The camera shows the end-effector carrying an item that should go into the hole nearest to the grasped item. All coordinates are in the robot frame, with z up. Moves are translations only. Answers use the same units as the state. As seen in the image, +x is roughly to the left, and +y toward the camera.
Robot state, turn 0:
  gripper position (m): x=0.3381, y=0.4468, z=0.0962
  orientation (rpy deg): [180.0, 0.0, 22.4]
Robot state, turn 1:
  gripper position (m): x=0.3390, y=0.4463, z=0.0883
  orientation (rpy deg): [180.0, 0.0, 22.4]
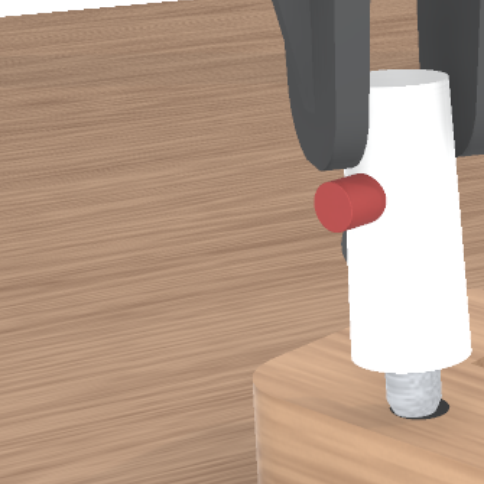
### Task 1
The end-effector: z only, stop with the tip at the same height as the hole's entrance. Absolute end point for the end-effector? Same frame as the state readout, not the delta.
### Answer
x=0.3390, y=0.4463, z=0.0879
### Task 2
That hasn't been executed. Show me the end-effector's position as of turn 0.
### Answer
x=0.3381, y=0.4468, z=0.0962
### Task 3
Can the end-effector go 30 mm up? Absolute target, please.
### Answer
x=0.3390, y=0.4463, z=0.1183
